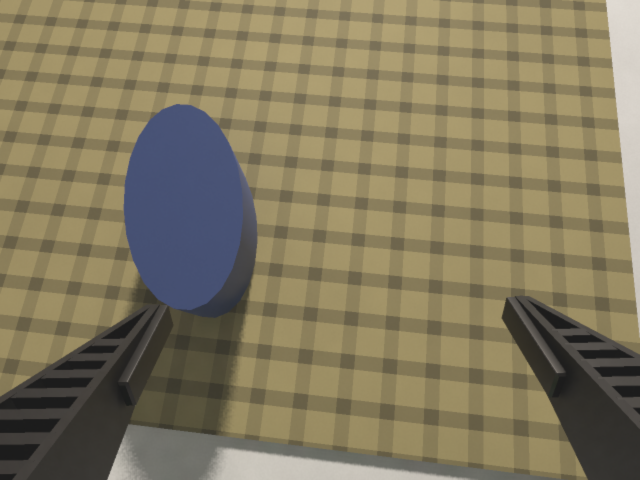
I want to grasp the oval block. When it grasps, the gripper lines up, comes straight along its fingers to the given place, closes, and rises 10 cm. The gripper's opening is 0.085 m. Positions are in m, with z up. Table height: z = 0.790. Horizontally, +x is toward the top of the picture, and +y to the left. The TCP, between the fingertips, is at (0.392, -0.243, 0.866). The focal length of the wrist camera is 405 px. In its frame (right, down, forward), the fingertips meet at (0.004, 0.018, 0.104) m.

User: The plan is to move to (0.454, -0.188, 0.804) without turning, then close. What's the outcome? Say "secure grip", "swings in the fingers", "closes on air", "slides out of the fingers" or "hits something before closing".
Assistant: secure grip
